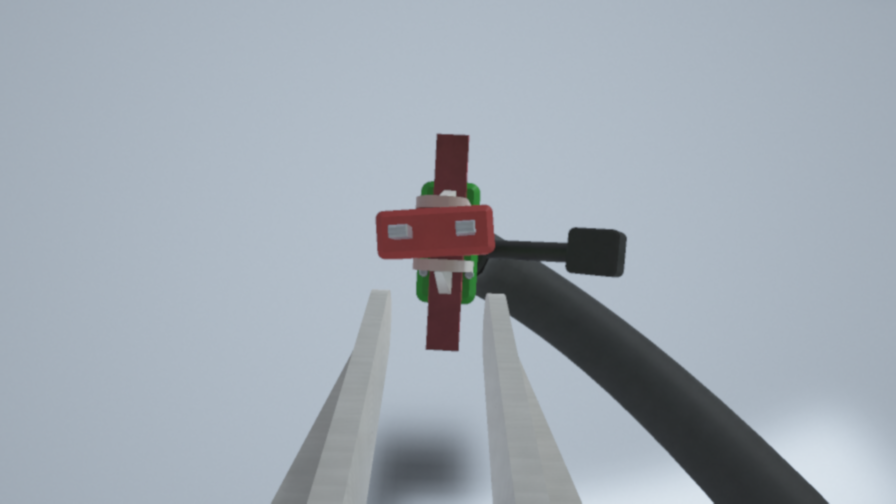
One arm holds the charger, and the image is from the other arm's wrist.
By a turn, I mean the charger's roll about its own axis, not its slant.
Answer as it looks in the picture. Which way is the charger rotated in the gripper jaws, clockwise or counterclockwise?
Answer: Counterclockwise
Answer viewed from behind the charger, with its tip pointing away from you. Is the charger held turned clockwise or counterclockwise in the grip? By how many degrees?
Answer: 6° clockwise
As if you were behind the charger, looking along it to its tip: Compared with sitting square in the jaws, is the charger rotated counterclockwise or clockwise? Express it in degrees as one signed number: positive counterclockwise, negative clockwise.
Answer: -6
